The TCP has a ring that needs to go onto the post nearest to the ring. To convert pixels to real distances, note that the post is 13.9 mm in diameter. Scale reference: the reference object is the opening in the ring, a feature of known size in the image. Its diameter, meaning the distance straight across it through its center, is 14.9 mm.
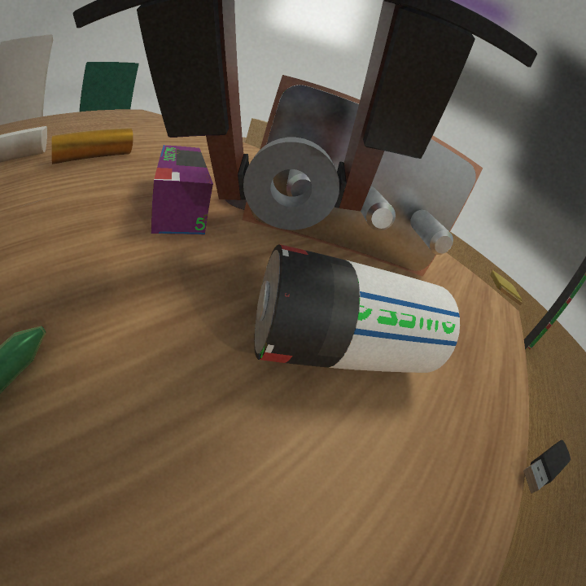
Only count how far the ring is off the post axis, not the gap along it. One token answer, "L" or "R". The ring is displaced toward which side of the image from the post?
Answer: L
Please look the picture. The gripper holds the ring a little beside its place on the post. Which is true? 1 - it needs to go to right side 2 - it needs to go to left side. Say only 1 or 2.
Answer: 1
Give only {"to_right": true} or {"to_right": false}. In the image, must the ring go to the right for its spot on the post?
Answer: {"to_right": true}
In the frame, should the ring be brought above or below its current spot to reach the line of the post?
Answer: Below
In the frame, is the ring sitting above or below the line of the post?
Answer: Above
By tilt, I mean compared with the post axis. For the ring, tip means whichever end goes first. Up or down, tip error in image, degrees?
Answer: Up 5°
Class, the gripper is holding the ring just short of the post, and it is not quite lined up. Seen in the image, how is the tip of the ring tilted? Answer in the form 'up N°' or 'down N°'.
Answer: up 5°
